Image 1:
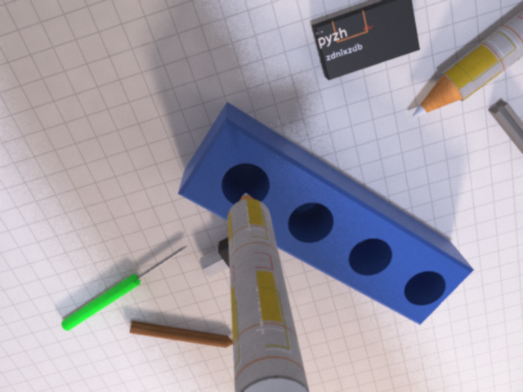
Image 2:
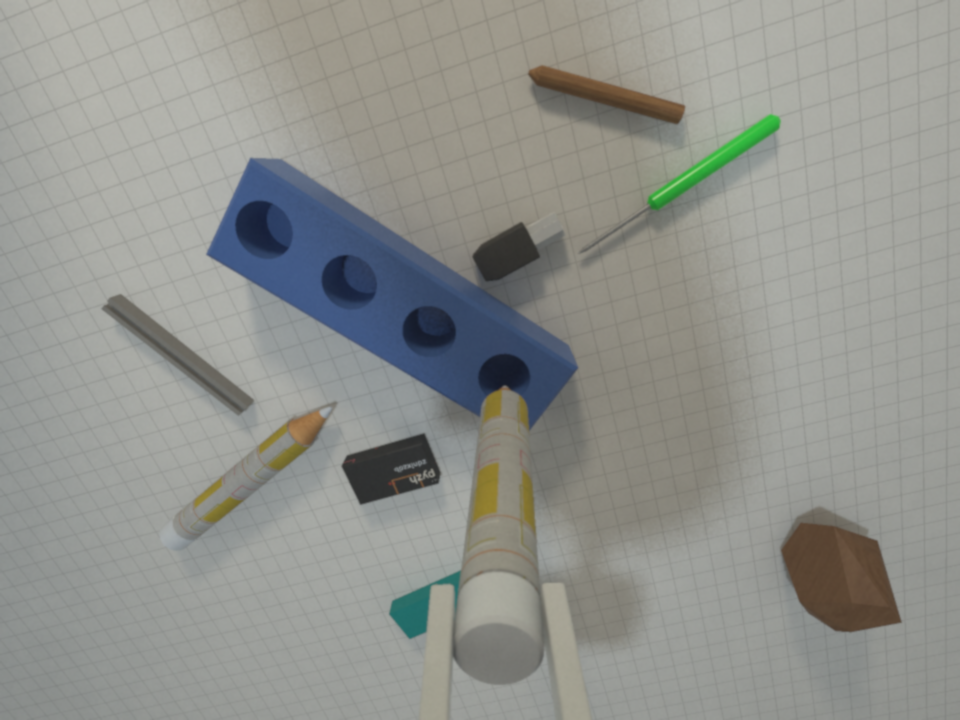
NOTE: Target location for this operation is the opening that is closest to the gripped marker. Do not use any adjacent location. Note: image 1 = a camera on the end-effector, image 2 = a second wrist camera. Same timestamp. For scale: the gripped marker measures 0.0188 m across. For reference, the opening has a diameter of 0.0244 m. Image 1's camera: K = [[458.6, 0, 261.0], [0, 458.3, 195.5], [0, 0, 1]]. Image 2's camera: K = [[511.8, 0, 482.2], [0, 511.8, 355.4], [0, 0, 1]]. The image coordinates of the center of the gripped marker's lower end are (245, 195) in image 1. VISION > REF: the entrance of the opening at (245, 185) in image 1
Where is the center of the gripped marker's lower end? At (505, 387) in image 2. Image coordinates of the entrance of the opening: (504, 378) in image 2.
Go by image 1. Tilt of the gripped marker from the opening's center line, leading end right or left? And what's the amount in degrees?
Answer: 2.0° left
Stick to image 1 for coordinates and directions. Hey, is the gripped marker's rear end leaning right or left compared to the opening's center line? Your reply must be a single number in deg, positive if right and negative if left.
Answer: 2.0
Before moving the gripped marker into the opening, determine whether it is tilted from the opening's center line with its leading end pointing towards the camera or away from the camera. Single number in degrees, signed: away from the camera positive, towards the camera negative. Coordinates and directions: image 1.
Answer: -0.4
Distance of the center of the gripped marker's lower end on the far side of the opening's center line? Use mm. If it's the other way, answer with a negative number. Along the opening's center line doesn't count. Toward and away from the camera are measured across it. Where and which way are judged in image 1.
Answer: 0.0
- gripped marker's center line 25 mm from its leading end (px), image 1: (249, 219)
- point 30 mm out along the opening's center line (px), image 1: (246, 212)
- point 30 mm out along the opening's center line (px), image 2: (505, 406)
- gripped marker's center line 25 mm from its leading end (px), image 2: (504, 412)
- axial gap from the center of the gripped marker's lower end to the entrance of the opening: 11.1 mm
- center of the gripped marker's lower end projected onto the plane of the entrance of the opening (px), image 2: (504, 378)
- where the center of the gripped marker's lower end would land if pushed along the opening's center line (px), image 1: (245, 185)
